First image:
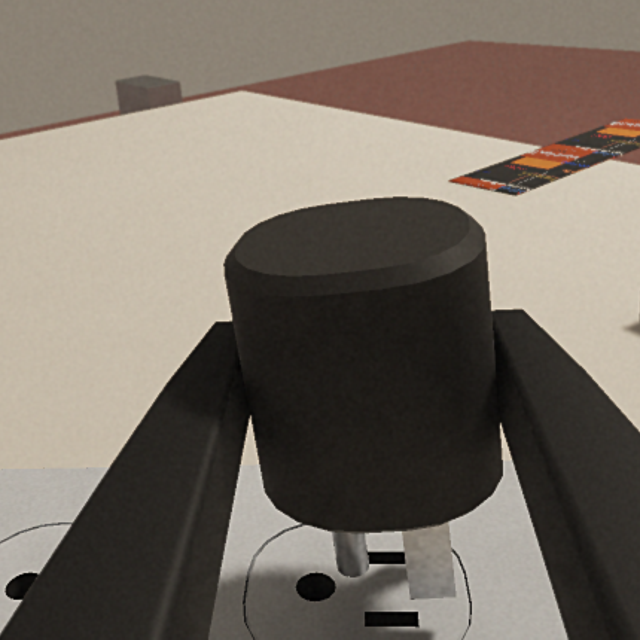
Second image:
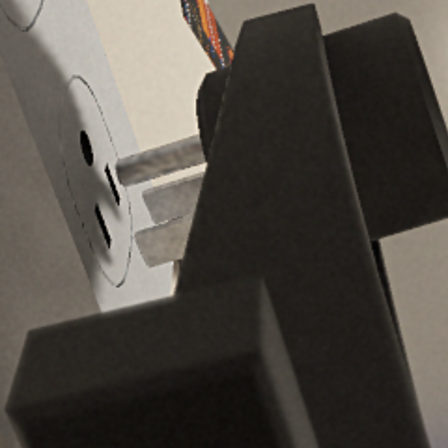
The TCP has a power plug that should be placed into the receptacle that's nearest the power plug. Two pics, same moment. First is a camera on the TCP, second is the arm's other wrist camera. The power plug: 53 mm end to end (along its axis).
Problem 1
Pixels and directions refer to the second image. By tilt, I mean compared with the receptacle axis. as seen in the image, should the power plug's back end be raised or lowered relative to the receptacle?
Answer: it should be lowered.
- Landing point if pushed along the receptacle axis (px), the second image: (109, 209)
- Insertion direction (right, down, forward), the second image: [-0.96, 0.25, 0.08]
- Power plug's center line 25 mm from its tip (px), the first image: (374, 420)
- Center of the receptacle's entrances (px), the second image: (98, 178)
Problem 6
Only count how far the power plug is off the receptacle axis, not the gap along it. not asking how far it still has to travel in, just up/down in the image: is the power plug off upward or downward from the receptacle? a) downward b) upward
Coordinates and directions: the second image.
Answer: a
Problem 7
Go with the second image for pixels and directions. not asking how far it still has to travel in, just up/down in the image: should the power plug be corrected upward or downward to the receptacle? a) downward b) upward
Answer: b
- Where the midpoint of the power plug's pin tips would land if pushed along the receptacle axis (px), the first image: (394, 588)
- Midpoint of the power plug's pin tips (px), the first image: (393, 566)
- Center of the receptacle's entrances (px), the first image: (354, 586)
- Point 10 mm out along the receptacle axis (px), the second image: (156, 164)
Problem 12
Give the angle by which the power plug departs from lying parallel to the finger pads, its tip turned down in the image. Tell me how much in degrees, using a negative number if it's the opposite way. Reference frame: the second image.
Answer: 3.8
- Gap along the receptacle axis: 4 mm
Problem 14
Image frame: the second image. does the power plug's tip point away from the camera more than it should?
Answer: yes
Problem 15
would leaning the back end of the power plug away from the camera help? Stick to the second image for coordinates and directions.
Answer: yes
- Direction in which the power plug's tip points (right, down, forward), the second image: [-0.94, 0.31, 0.11]
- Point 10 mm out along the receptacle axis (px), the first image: (351, 532)
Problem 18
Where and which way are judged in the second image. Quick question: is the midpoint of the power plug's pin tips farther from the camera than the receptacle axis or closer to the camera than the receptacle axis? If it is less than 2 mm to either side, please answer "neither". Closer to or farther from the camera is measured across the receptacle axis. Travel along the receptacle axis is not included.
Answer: Farther
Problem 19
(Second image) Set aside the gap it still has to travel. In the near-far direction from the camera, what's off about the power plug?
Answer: It's too far from the camera.
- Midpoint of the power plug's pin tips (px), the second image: (132, 203)
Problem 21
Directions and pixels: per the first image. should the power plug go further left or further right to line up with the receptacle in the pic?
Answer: further left
